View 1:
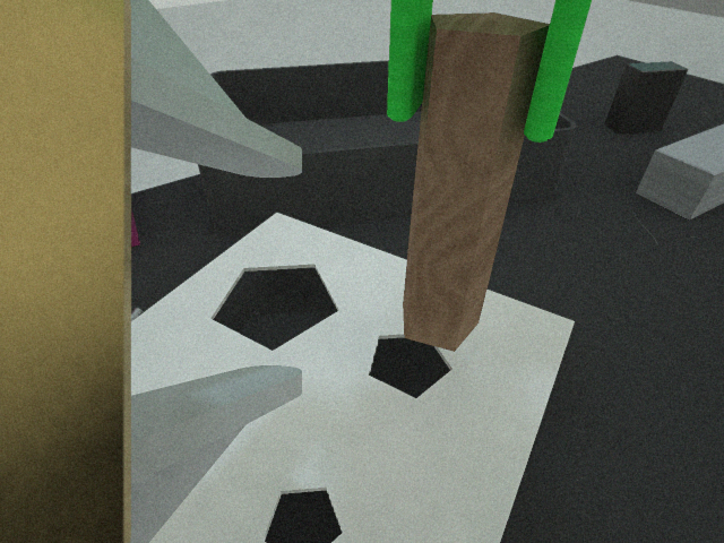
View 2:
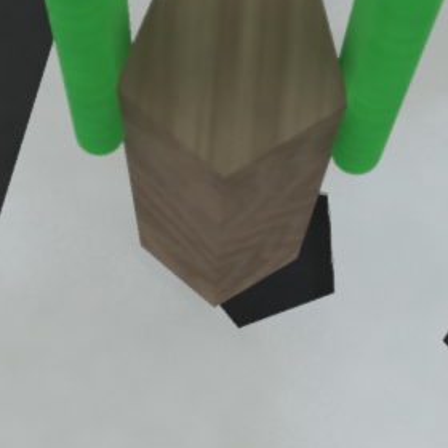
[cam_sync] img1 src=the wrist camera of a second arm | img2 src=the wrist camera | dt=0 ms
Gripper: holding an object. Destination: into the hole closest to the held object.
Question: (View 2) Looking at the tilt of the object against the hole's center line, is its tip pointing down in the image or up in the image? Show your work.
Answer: Tip at (220, 227)
50 mm back along its center line: (228, 134)
If it were straight, that would be at (229, 113)
The difference has a component of 21.2 px down in the image
At about 8.25 px/mm, that's 21.2 / 8.25 = 2.6 mm
Its rear end leans asin(2.6 / 50) = 3° that way, so its tip points up in the image
=> Up
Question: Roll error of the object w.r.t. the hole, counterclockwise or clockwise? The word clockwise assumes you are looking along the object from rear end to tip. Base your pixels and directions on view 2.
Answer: Counterclockwise
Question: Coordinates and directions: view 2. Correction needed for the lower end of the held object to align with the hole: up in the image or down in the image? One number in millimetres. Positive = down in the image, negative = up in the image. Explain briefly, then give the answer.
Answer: Tip at (220, 227), hole at (261, 245)
Gap along the axis ≈ 18.4 mm
Pushed straight in, it lands at (218, 257)
Its miss has a component of 11.5 px down in the image
Scale that way ≈ 6.09 px/mm
Offset = 11.5 / 6.09 = 1.9 mm
=> -1.9
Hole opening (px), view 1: (408, 360)
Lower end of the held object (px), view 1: (437, 321)
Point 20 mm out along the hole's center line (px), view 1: (413, 317)
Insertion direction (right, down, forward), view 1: [0.00, 0.75, 0.66]
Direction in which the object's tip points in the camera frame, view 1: [-0.02, 0.79, 0.62]
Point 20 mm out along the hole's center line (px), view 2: (267, 211)
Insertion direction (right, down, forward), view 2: [0.04, 0.20, 0.98]
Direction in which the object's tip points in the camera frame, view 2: [0.04, 0.14, 0.99]
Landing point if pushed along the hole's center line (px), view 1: (430, 360)
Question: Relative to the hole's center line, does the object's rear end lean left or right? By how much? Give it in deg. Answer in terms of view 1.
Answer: 0°
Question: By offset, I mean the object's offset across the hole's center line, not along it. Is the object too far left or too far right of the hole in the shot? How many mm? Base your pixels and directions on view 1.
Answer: Right, 7.0 mm
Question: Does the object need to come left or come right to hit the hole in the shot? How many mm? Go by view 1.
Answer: Left, 7.0 mm
